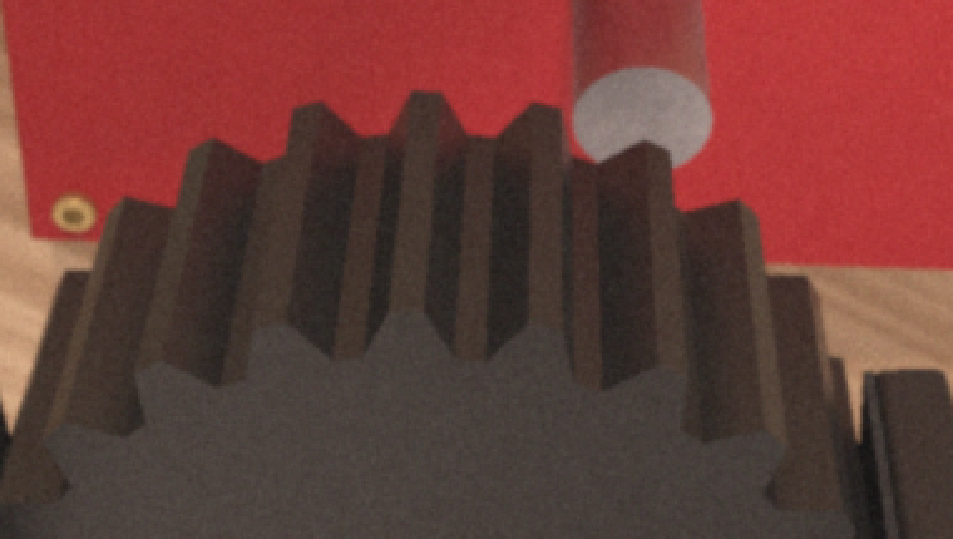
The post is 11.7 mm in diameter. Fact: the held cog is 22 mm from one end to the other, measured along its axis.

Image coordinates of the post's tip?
[642, 121]
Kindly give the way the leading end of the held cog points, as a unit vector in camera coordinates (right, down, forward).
[0.04, -0.50, 0.87]
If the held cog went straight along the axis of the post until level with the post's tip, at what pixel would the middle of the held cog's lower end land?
[457, 109]
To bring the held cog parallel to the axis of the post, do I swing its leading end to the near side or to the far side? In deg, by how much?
5° to the near side
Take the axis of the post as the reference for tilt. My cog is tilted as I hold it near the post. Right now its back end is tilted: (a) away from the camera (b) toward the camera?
b
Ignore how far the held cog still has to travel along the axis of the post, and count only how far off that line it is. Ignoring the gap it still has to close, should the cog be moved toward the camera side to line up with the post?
No
